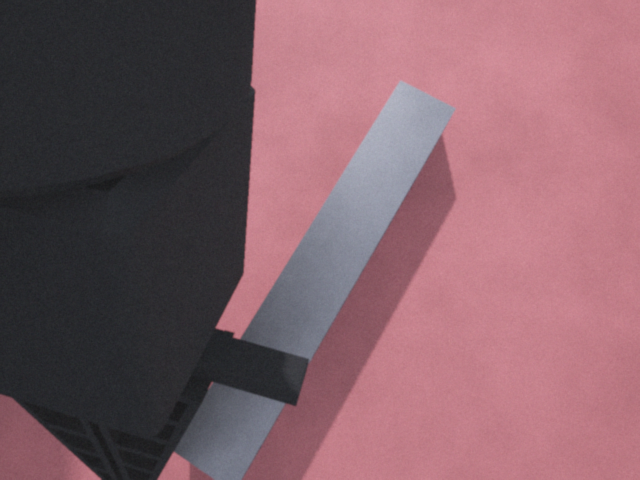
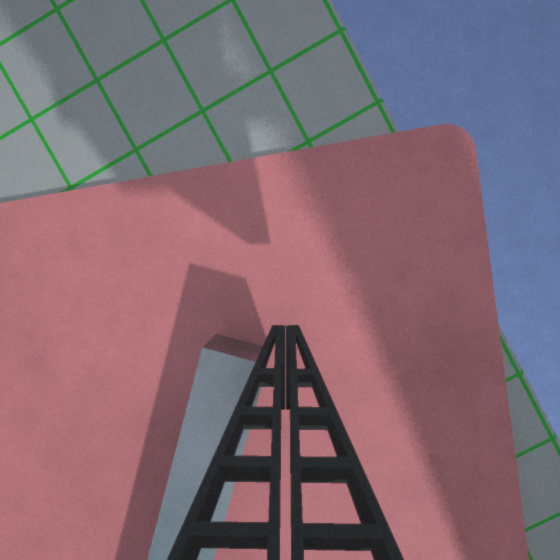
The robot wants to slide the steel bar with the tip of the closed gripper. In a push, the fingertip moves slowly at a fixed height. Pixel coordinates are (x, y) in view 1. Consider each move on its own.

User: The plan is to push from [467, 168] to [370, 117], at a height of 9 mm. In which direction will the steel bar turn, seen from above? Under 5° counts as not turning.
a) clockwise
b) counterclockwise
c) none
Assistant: b

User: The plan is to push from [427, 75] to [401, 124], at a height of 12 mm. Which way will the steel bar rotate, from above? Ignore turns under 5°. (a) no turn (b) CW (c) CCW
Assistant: a

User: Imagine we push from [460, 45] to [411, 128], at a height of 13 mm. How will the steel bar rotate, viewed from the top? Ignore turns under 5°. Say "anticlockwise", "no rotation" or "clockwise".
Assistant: no rotation

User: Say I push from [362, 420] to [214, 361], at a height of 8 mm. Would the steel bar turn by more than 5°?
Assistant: Yes.

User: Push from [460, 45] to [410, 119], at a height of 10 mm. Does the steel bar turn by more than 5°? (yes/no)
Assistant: no
